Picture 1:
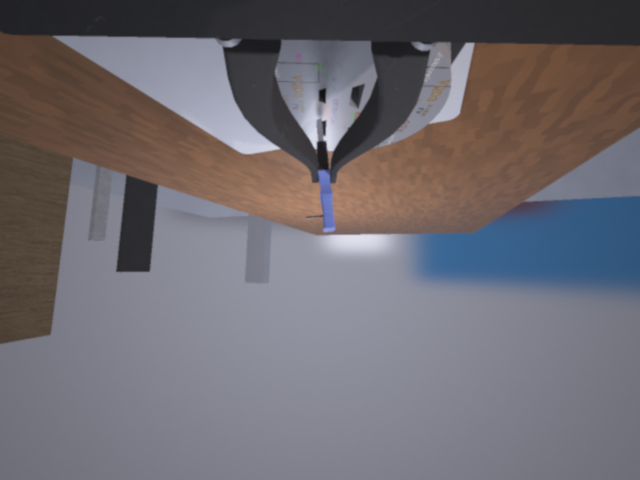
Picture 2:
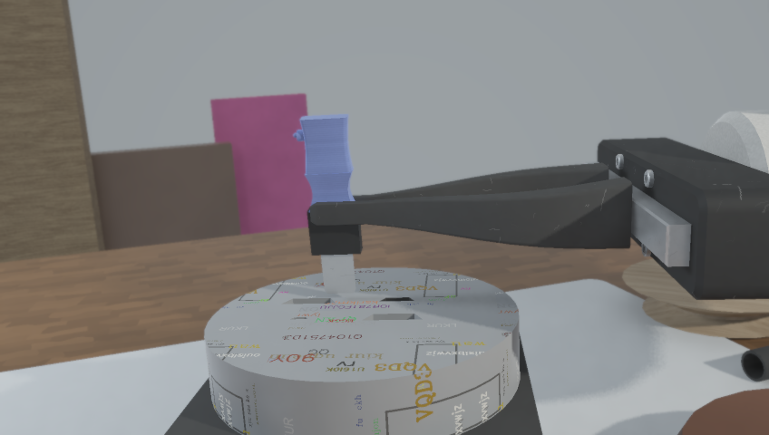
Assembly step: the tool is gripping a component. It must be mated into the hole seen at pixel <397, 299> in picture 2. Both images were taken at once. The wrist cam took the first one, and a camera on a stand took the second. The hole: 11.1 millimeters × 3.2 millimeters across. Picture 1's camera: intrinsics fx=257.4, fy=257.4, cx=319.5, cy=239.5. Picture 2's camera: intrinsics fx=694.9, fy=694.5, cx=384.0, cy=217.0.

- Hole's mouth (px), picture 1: [322, 95]
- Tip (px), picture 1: [319, 122]
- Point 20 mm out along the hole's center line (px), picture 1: [321, 135]
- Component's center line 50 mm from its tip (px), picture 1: [327, 211]
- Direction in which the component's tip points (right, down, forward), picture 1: [-0.09, -0.99, 0.10]
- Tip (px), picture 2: [341, 291]
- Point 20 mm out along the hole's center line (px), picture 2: [394, 241]
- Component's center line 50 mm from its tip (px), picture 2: [327, 147]
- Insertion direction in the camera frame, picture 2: [0.06, 0.97, 0.22]
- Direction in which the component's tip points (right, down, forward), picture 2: [0.07, 0.94, 0.33]
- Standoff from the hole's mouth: 2.6 mm
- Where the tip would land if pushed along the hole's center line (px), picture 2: [341, 298]
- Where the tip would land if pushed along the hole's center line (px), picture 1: [319, 118]

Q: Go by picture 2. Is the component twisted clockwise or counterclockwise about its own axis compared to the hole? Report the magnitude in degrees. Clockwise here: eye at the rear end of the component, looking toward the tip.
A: Counterclockwise, 1°

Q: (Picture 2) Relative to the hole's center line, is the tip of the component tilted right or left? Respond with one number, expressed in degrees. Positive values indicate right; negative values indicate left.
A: 1

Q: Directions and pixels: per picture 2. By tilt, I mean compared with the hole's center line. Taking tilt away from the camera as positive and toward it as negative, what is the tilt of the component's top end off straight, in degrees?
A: -7°

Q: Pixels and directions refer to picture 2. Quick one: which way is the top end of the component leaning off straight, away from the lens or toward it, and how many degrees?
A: Toward the lens, 7°

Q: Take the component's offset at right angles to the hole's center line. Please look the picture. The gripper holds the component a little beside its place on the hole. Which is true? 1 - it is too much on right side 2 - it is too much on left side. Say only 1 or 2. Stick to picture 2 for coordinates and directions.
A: 2

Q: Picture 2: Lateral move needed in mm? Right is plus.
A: 18.6 mm

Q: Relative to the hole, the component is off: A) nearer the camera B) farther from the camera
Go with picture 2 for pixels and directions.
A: B

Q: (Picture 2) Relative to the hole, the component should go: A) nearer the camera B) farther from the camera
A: A
